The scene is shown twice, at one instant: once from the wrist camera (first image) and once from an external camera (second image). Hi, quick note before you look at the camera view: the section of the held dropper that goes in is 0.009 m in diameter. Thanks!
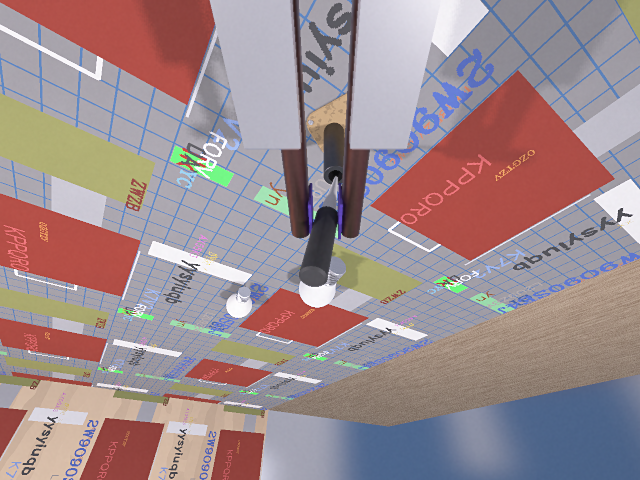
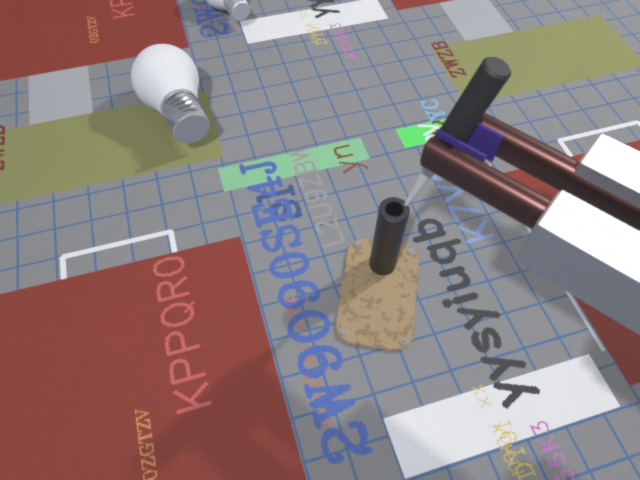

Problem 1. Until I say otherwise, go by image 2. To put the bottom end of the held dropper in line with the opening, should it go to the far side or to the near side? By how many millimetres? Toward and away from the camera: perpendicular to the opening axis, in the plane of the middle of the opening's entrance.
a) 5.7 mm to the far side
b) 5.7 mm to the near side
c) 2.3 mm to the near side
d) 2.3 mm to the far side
d
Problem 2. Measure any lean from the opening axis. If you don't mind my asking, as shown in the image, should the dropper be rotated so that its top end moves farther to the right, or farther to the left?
Its top end should move 13° farther to the left.
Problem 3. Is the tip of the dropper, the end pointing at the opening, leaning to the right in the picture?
No
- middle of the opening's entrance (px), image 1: (335, 176)
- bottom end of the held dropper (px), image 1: (336, 177)
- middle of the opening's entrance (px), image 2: (394, 209)
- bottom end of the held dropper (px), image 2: (406, 204)
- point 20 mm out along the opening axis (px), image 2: (399, 184)
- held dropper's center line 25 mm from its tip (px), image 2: (426, 173)
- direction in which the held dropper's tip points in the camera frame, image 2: [-0.25, 0.51, 0.82]
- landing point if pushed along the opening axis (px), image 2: (403, 214)
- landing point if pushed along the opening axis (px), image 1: (335, 169)
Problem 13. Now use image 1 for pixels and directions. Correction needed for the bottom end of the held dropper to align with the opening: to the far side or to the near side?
far side
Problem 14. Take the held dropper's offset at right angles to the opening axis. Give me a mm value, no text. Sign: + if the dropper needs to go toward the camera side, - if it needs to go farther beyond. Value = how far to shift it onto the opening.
-5.6
